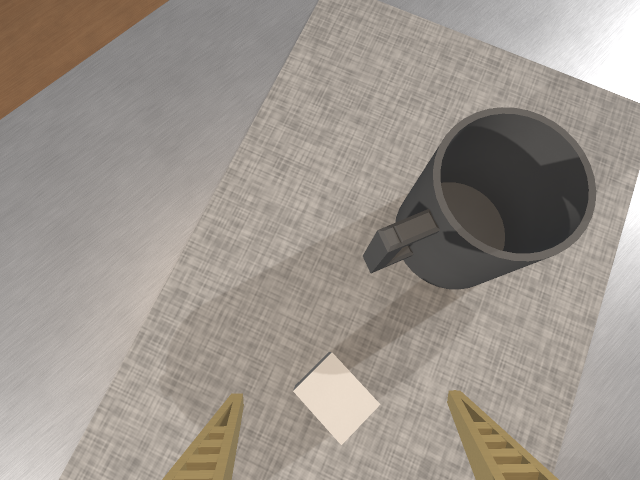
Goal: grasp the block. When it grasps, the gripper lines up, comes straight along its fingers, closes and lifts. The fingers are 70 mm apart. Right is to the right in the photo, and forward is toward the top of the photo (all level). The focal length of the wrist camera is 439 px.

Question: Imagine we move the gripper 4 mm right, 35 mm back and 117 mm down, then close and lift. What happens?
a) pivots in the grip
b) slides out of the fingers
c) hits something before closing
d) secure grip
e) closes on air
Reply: e

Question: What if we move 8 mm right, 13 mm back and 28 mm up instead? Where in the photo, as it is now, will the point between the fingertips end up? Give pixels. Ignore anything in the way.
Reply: (385, 460)

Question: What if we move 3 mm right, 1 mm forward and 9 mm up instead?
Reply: (357, 398)

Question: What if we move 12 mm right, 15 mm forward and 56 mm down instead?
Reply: (360, 352)
